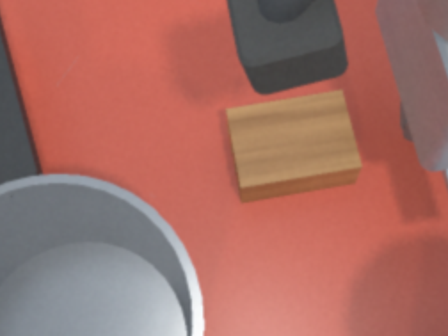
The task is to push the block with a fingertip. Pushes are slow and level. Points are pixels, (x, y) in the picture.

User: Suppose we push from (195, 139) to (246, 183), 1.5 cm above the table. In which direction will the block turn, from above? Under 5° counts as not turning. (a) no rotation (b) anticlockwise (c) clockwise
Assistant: b
